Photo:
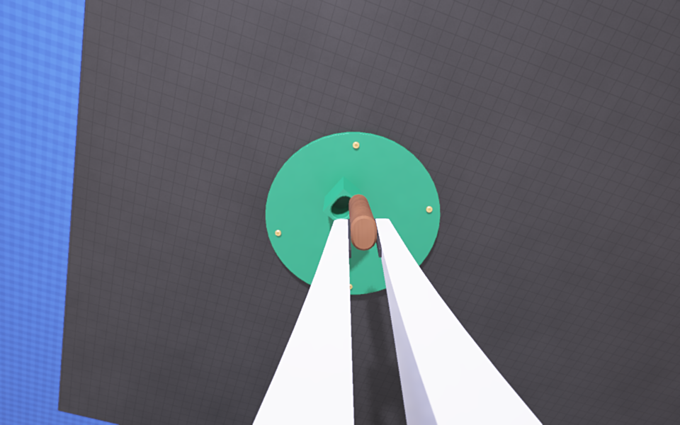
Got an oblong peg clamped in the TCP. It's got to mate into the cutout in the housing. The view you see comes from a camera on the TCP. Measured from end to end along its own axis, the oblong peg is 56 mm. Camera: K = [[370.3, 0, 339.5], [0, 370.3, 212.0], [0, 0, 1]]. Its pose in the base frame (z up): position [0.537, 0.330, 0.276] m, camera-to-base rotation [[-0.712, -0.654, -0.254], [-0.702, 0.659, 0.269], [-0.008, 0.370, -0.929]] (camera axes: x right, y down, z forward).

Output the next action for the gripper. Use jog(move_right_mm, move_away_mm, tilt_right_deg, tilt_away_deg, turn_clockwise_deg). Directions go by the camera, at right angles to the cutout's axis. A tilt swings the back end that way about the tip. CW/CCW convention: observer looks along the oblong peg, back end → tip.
jog(-9.4, 10.0, 0, 10, 42)
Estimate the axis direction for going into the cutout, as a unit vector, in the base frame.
[0.00, 0.00, -1.00]
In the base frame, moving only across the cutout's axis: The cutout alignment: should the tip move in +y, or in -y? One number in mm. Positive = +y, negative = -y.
14
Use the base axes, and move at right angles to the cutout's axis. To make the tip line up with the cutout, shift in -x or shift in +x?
-x
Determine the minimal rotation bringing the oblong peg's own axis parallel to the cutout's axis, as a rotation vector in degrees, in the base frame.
[-7, -7, 0]
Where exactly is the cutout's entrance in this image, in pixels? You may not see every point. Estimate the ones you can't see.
(342, 208)
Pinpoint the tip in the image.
(358, 207)
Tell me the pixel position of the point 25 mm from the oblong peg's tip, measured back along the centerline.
(360, 217)
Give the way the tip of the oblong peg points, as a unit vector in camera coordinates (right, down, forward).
[0.01, -0.21, 0.98]
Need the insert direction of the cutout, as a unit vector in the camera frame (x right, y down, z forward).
[0.01, -0.37, 0.93]
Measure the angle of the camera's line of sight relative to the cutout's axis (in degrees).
21
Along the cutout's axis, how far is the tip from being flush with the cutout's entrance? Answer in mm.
26 mm
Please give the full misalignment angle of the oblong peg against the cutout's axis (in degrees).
10
